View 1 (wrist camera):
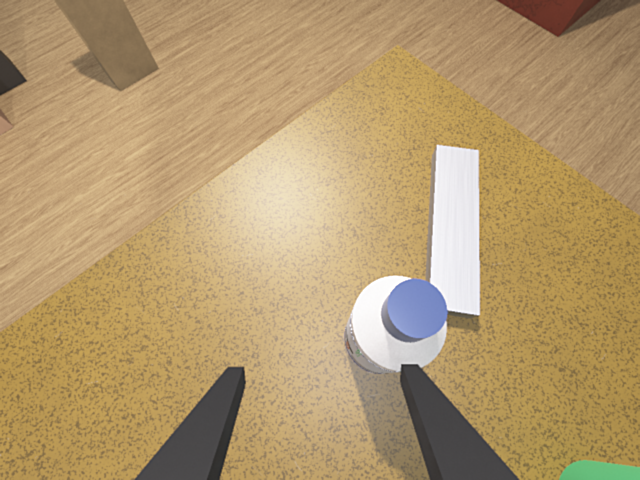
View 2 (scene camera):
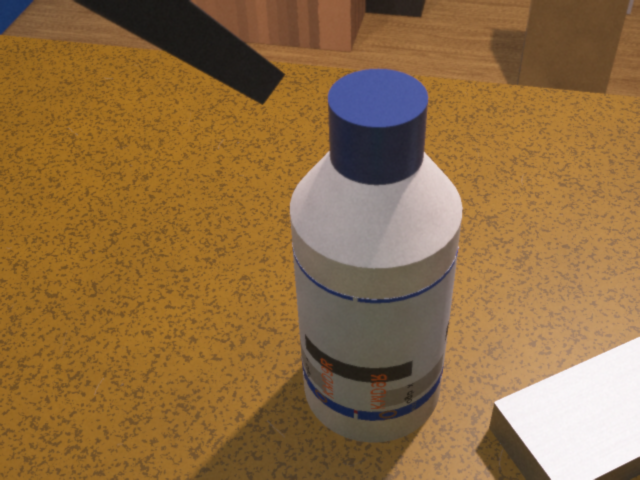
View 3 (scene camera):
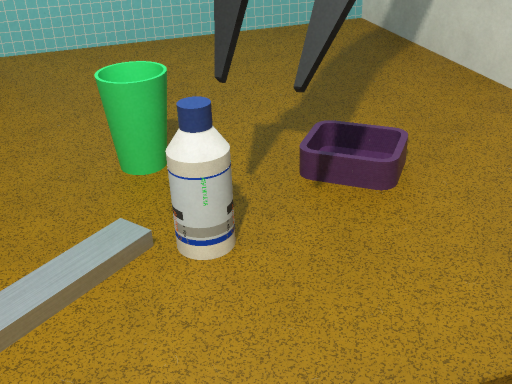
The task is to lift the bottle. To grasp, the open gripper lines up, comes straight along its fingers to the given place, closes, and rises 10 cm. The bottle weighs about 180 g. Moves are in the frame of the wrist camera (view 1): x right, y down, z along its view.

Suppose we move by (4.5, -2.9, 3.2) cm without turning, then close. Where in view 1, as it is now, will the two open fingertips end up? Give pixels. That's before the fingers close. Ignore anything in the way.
(347, 293) and (474, 291)

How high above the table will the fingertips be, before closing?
12.8 cm

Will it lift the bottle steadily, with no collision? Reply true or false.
true

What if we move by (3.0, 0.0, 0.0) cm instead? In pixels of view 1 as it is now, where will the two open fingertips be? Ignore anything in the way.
(316, 374) and (472, 372)
